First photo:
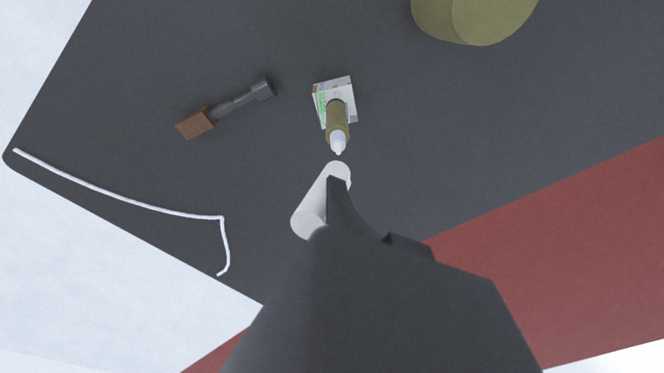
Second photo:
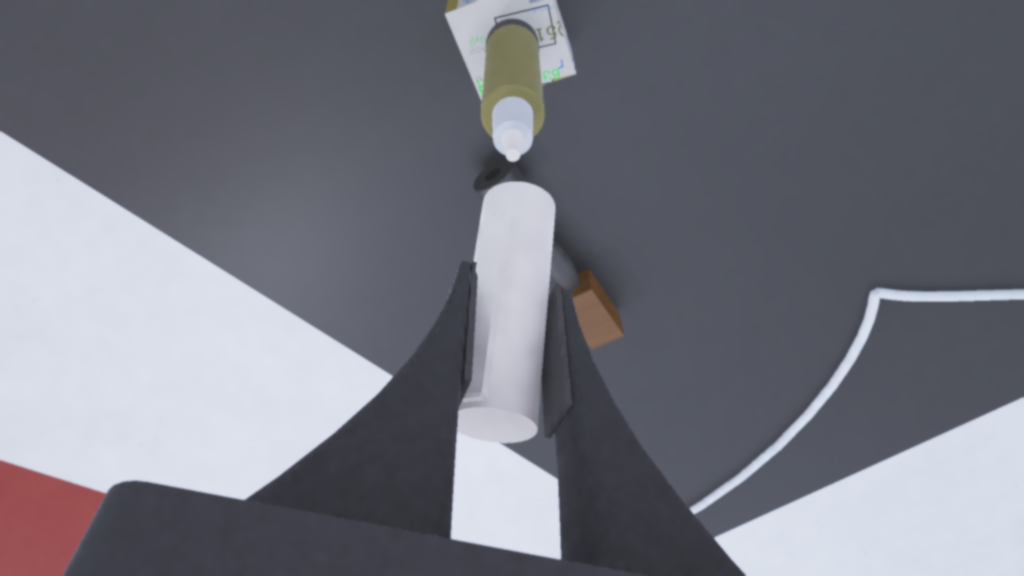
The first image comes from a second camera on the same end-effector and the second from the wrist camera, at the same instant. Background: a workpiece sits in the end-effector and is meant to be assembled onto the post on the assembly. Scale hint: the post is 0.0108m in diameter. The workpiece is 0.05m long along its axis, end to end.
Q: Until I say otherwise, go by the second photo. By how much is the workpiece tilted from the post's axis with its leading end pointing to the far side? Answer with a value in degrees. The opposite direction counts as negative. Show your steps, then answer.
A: If it were straight, the workpiece would be seen about 33° from end-on
It's seen about 49° from end-on
Its back end leans 49 - 33 = 16° to the far side, so its leading end points to the near side
Final answer: -16
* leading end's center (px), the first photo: (337, 172)
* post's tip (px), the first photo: (338, 152)
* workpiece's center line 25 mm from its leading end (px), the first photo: (324, 195)
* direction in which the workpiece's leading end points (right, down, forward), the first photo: [0.28, -0.49, 0.83]
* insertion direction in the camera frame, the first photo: [0.00, -0.62, 0.78]
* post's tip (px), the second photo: (512, 155)
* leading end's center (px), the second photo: (519, 205)
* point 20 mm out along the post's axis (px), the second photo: (513, 200)
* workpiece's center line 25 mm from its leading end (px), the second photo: (507, 303)
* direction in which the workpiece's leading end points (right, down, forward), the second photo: [0.10, -0.82, 0.56]
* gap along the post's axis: 20.3 mm
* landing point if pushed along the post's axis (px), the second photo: (518, 159)
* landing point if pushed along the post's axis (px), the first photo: (336, 154)
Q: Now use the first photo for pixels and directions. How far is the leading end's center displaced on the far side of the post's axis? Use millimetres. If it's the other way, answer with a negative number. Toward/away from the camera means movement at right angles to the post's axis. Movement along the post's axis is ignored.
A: 1.1
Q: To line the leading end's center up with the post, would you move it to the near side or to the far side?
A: near side
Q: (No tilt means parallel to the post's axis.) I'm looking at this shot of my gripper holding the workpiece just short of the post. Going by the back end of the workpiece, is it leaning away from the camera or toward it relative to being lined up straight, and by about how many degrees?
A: Toward the camera, 9°
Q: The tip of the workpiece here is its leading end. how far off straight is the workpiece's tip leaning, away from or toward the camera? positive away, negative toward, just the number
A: +9°
